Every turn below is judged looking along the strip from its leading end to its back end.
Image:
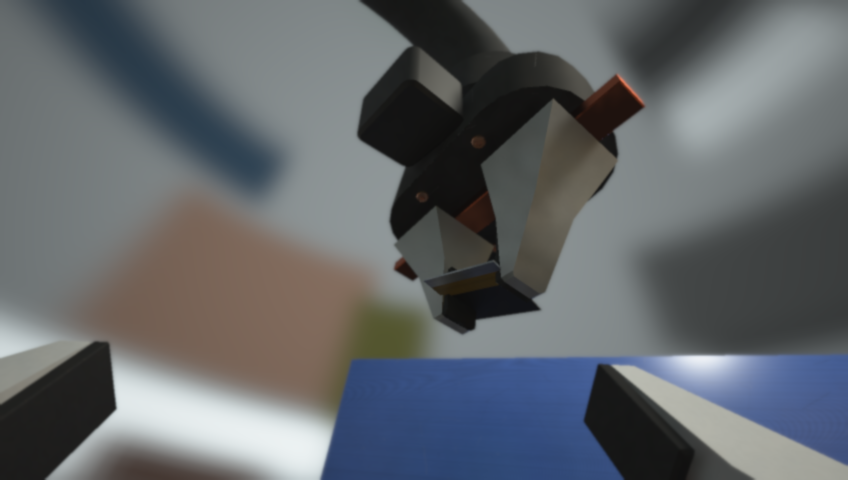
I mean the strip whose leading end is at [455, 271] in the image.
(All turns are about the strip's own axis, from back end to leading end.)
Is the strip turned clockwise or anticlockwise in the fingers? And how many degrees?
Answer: 10 degrees clockwise
